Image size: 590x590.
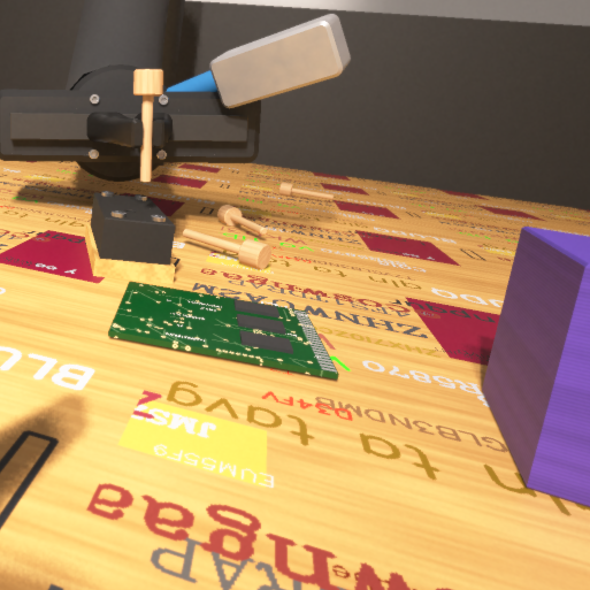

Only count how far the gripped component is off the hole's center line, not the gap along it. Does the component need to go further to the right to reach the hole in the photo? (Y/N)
N

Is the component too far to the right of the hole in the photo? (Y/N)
Y

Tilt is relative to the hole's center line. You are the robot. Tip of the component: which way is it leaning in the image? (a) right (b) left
a

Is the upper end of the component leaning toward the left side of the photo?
Yes

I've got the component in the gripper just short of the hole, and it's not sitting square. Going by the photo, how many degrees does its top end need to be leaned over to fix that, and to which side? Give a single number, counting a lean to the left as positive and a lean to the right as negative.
-6°
